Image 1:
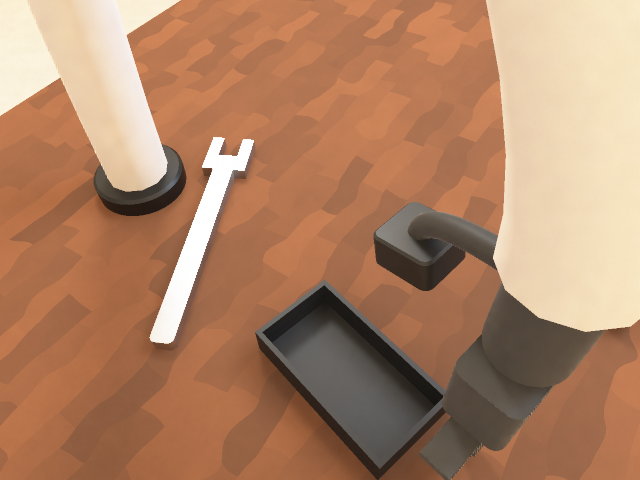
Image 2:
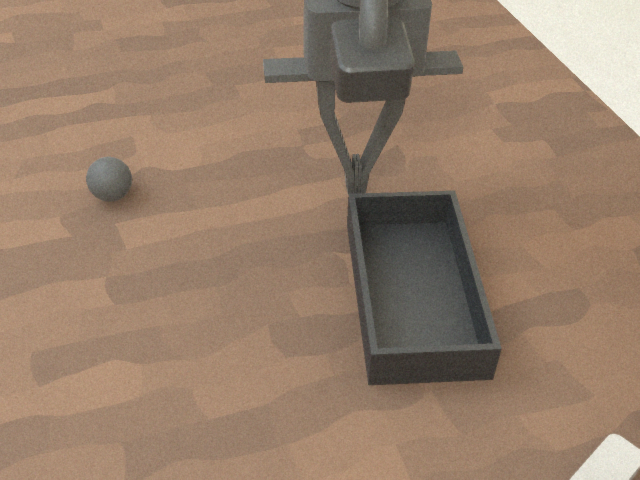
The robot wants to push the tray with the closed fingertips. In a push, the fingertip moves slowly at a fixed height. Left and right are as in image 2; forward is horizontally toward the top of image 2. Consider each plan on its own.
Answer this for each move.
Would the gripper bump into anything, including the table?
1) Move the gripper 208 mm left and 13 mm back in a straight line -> Yes.
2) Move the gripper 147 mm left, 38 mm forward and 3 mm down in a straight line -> No.
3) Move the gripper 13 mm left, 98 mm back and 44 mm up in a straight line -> Yes.
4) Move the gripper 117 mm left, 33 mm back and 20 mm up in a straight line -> No.
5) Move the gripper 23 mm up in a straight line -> No.
